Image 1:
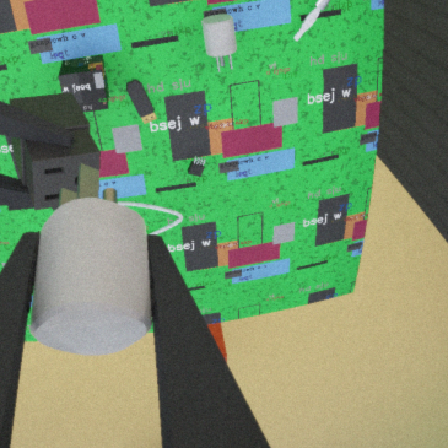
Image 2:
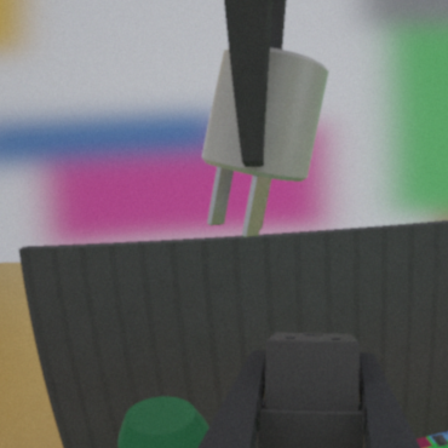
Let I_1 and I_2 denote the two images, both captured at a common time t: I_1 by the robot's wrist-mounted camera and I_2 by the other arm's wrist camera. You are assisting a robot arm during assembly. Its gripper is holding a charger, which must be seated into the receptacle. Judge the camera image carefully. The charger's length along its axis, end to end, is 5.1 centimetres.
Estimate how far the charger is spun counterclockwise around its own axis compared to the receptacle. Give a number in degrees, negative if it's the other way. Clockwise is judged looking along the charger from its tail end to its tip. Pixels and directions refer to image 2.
-26
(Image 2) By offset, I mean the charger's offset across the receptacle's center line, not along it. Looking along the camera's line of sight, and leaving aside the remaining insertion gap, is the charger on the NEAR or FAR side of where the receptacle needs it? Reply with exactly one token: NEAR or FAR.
FAR
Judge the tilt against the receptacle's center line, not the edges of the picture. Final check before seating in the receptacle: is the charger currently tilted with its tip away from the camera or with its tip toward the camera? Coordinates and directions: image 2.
It is tilted with its tip 19° away from the camera.
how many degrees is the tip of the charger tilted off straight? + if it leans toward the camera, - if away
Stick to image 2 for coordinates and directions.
-19°
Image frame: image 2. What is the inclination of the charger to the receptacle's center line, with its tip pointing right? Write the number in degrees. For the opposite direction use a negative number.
-9
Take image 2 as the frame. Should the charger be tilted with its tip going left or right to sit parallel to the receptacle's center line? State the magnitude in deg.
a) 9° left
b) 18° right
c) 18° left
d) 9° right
d
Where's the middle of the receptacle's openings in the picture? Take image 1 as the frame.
[67, 182]
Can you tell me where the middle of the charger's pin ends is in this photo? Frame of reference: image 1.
[93, 185]
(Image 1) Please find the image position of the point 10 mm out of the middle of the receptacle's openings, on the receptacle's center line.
[73, 198]
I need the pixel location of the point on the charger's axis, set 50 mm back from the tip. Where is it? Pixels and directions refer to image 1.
[89, 330]
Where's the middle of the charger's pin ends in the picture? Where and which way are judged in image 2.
[242, 229]
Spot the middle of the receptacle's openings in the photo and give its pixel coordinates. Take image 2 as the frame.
[313, 336]
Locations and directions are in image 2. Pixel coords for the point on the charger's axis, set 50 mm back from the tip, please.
[276, 61]
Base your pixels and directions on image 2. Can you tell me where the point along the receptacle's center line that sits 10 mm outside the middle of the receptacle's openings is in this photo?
[313, 302]
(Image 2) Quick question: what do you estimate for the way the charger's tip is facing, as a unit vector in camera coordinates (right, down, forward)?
[-0.20, 0.98, 0.09]
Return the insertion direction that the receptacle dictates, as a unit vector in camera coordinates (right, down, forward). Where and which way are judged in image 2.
[-0.02, 0.98, -0.22]
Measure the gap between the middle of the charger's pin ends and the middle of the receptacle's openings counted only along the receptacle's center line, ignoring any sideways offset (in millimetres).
30.6 mm
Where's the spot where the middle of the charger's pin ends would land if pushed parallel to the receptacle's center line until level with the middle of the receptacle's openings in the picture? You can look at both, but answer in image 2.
[239, 333]
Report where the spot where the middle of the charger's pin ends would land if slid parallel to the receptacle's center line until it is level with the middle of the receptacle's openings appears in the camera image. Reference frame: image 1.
[69, 135]
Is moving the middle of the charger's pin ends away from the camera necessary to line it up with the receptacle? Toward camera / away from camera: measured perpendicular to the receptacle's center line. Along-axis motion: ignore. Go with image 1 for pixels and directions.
yes
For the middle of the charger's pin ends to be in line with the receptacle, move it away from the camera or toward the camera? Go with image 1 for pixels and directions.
away
